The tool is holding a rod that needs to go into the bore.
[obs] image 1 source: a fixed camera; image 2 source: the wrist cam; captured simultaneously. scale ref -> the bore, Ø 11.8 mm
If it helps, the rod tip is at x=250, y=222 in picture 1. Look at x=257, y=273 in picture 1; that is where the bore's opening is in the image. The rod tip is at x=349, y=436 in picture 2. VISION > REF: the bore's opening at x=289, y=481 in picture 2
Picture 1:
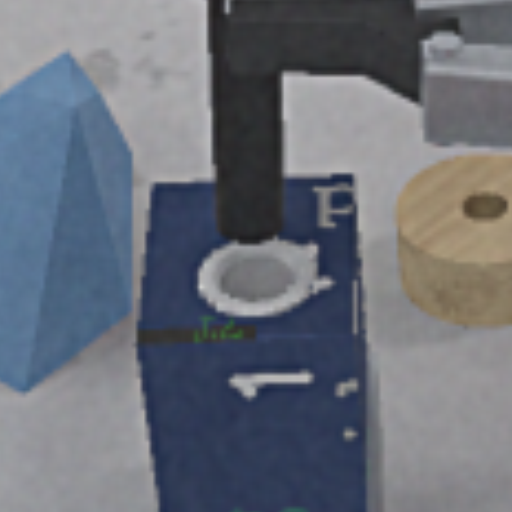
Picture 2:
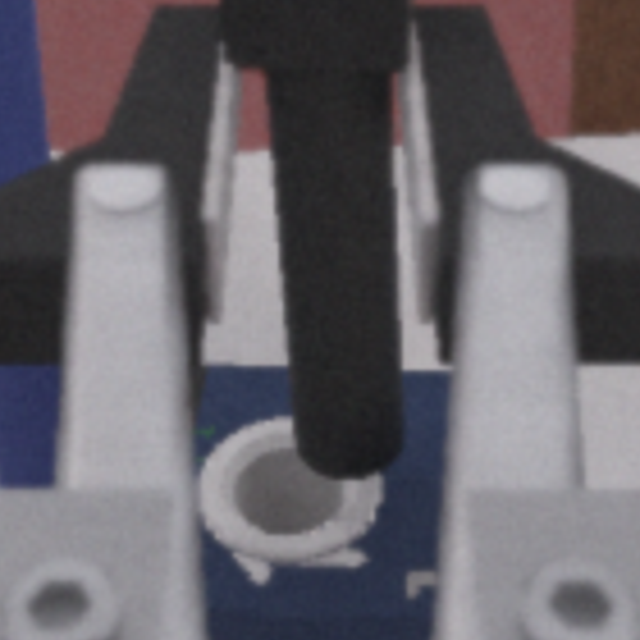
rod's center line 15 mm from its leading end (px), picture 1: x=248, y=146
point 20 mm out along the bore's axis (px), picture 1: x=246, y=172

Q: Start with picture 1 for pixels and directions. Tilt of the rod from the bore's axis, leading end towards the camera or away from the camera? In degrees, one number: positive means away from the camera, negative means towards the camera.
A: 1
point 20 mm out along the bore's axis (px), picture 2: x=281, y=323

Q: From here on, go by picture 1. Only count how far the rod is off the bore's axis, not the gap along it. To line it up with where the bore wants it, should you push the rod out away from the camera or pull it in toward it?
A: Pull in

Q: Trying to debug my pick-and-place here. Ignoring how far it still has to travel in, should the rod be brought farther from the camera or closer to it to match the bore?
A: Closer

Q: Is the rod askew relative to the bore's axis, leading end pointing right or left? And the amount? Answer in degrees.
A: 3° left

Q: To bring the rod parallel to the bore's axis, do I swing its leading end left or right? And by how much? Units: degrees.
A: 3° right
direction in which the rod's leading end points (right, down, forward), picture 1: [-0.02, 0.78, 0.62]
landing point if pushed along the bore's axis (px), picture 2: x=350, y=477
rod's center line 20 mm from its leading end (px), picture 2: x=340, y=282
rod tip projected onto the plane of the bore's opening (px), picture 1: x=253, y=248

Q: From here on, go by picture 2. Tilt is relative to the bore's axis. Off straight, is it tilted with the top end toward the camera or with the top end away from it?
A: Top toward

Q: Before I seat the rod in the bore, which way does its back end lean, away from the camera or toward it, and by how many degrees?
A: Toward the camera, by 3 degrees.
